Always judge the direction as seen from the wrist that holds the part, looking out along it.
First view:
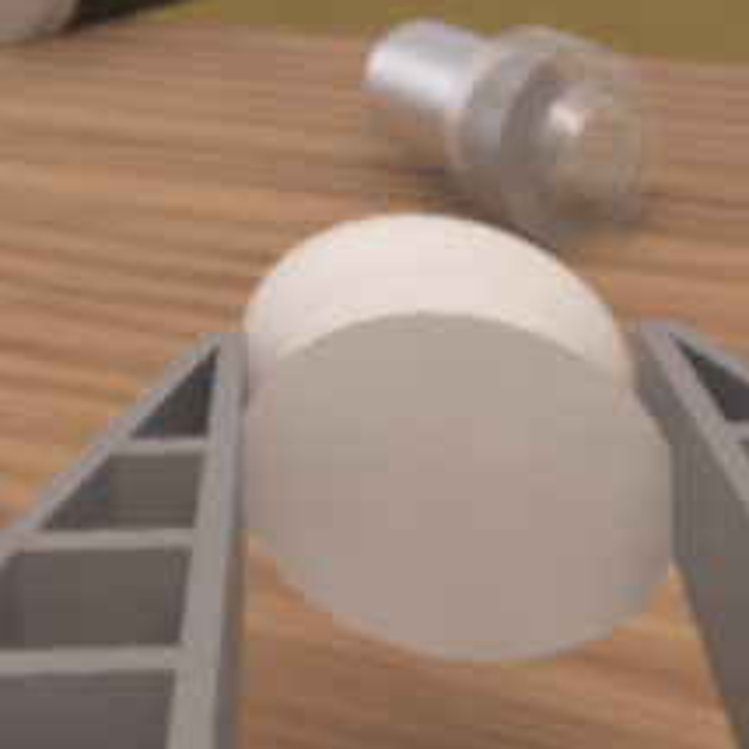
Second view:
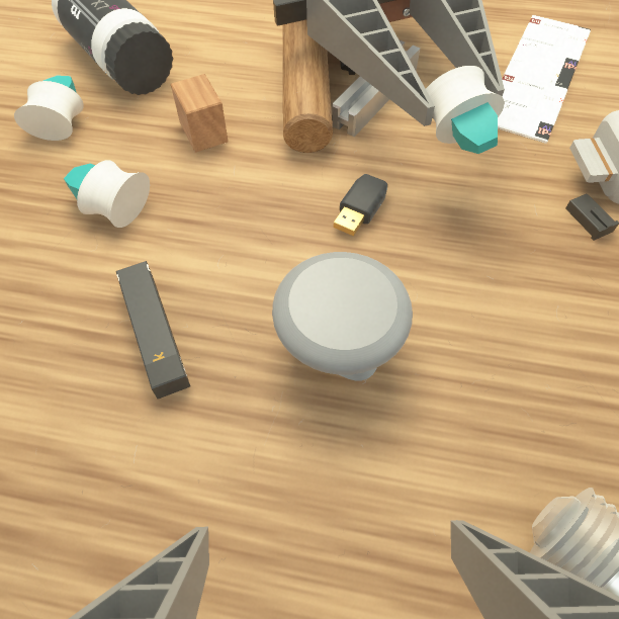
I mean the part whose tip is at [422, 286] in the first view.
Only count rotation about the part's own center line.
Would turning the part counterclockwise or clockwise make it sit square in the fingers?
counterclockwise
